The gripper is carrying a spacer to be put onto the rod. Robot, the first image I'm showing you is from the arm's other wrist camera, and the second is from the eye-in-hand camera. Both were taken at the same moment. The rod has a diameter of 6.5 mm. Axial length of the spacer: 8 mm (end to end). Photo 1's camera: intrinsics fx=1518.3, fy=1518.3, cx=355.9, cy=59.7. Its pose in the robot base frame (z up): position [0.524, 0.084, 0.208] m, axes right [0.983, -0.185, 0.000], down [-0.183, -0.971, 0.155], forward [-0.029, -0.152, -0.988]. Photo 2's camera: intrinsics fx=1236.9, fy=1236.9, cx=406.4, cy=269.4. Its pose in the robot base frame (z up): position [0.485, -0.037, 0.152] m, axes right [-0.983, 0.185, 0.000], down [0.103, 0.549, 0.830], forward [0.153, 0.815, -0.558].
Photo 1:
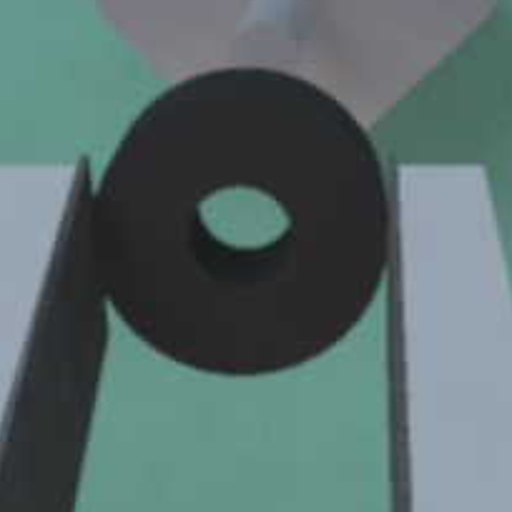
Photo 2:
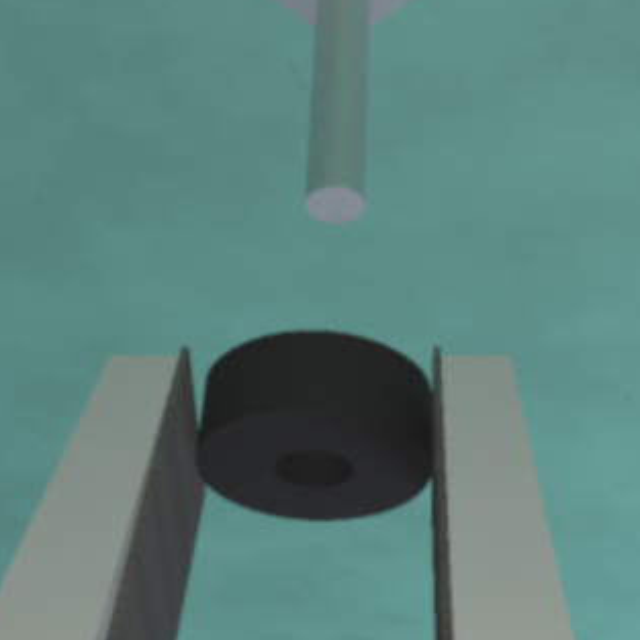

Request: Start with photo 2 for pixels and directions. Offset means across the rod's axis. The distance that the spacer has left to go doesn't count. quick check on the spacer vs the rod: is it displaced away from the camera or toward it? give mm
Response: toward the camera, 6.7 mm

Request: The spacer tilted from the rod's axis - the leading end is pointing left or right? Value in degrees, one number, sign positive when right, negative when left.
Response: 1

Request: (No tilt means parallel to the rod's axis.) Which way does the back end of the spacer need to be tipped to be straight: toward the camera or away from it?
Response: The back end needs to be tipped away from the camera.

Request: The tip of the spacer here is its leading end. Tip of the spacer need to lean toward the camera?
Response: Yes

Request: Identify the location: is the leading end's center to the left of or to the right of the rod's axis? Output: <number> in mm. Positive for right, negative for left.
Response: -0.8
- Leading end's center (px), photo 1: (246, 202)
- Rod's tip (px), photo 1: (263, 57)
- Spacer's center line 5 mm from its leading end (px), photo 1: (242, 223)
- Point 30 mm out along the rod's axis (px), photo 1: (237, 122)
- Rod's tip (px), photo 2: (335, 205)
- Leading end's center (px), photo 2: (318, 391)
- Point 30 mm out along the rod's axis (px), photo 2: (325, 463)
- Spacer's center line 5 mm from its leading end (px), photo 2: (315, 440)
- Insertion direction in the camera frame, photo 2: [0.00, -0.83, 0.56]
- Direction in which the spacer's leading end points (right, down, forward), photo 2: [0.01, -0.80, 0.60]
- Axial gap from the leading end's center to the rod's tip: 26.1 mm
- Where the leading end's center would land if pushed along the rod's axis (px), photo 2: (329, 165)
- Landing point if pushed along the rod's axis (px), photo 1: (267, 130)
